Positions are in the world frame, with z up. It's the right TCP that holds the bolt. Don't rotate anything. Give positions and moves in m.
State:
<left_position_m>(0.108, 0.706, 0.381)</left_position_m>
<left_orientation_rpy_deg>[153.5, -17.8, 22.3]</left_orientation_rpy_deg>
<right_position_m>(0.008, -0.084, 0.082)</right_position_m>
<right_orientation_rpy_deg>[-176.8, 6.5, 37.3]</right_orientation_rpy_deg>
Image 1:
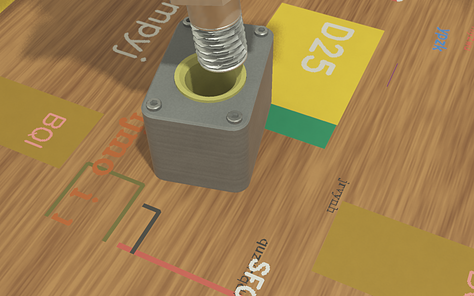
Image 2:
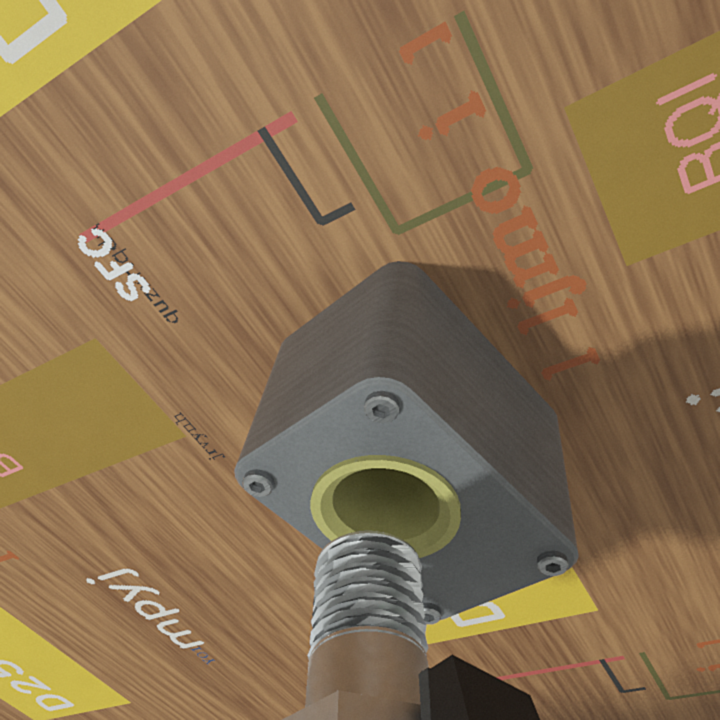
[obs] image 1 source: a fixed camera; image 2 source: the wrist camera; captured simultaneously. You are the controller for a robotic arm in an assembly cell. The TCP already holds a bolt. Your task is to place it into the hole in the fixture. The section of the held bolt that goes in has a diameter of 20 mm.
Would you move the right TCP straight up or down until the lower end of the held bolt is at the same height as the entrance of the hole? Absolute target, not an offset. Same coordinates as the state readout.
(0.008, -0.084, 0.074)
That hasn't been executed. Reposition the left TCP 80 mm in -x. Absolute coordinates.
(0.028, 0.706, 0.381)
